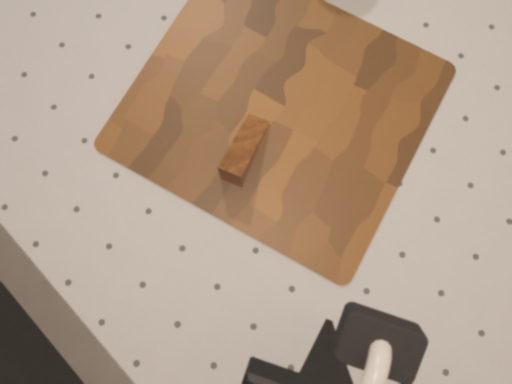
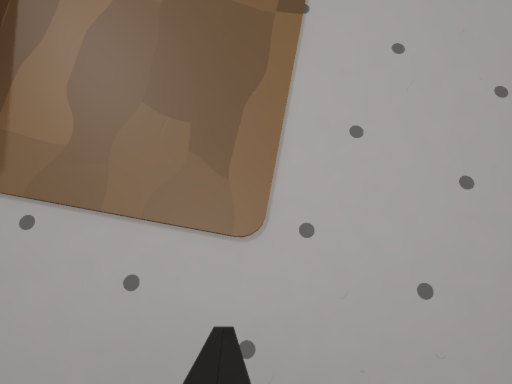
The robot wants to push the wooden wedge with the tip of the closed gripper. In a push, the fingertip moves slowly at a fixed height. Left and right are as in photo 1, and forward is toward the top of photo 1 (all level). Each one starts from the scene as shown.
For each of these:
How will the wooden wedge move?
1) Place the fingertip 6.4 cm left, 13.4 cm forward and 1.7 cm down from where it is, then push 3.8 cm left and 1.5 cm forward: It slides, and turns clockwise by about 25° (seen from above).
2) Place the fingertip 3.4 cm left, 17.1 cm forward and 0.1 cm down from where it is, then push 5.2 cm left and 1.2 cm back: It slides, and turns clockwise by about 20° (seen from above).
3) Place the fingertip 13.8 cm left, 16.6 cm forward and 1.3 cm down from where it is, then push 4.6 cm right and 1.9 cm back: It slides, and turns counterclockwise by about 25° (seen from above).
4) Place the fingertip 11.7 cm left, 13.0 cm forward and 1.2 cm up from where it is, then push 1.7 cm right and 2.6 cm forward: It slides along with almost no turn.
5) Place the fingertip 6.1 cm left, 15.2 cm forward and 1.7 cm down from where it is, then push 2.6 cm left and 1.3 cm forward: It slides, and turns clockwise by about 25° (seen from above).
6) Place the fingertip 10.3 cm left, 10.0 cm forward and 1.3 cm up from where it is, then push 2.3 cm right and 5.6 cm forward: It slides, and turns counterclockwise by about 10° (seen from above).
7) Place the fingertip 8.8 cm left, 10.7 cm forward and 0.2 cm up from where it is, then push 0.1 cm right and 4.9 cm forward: It slides along with almost no turn.
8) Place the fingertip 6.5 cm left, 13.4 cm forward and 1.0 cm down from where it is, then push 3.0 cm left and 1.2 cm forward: It slides, and turns clockwise by about 15° (seen from above).
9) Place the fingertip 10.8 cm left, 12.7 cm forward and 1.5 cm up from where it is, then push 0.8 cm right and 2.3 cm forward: It slides along with almost no turn.
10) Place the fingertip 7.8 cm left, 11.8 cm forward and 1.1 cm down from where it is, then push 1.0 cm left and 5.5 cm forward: It slides, and turns clockwise by about 20° (seen from above).
